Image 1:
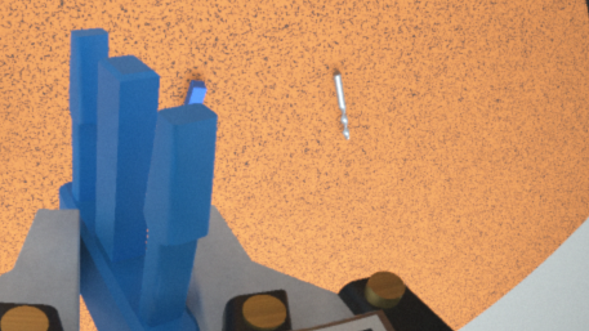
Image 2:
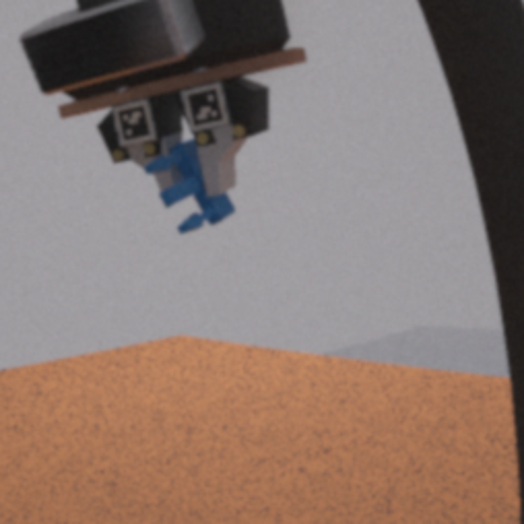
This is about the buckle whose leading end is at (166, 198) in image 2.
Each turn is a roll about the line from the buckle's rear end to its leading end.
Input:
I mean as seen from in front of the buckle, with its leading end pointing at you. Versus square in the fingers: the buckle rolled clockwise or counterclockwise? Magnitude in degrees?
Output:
counterclockwise, 18°
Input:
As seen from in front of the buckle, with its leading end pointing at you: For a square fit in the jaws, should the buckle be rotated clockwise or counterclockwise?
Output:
clockwise
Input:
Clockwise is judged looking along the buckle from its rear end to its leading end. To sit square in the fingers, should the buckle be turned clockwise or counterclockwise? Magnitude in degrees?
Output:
counterclockwise, 18°
